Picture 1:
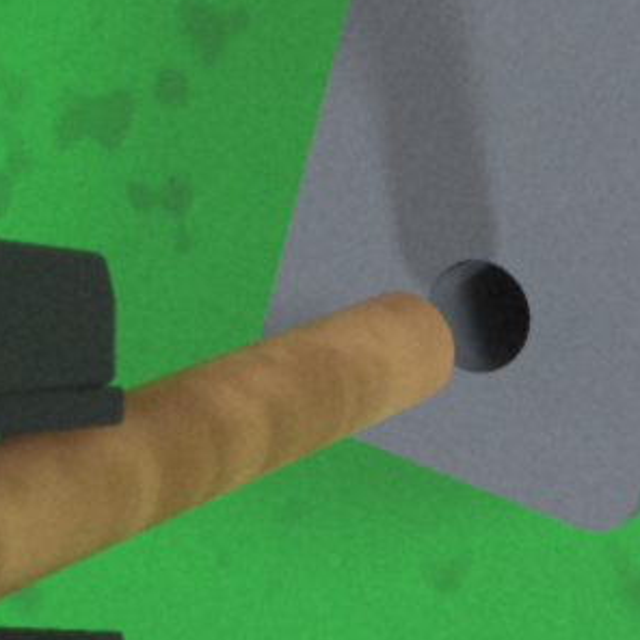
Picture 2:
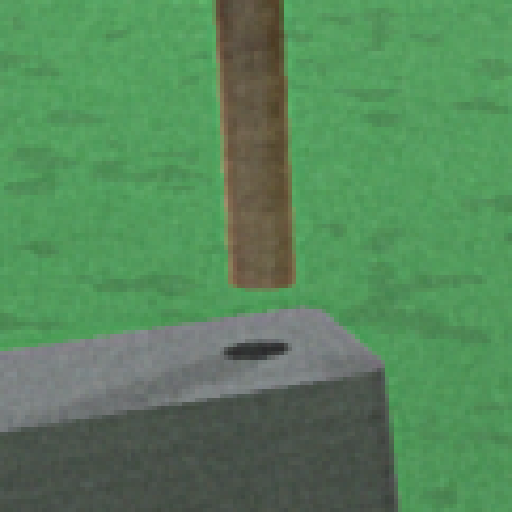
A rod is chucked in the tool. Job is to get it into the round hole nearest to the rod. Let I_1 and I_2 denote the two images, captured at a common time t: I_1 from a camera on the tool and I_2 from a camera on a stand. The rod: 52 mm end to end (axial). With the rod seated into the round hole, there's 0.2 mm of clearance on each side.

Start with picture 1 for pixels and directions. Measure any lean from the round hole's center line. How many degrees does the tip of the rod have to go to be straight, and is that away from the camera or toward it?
2.0°, away from the camera
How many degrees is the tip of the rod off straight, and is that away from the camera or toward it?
2.0°, toward the camera
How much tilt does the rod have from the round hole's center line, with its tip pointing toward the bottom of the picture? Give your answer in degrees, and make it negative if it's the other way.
-3.6
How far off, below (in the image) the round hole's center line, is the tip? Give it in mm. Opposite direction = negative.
0.5
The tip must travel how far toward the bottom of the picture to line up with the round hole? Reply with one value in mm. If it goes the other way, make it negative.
-0.5
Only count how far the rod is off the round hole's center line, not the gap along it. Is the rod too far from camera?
Yes
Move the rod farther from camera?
No
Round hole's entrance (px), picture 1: [477, 316]
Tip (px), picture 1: [402, 347]
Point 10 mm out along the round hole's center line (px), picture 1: [394, 339]
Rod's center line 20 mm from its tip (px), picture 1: [198, 432]
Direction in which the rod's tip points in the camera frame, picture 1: [0.27, -0.18, 0.95]
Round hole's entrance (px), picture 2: [256, 350]
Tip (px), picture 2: [263, 281]
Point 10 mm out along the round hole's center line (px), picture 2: [243, 248]
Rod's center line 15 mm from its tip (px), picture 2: [254, 124]
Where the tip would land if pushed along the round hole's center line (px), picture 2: [271, 350]
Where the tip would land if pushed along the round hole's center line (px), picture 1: [458, 330]
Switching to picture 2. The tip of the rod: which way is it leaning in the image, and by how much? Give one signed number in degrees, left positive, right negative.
3.9°
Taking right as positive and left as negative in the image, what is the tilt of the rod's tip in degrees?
-3.9°
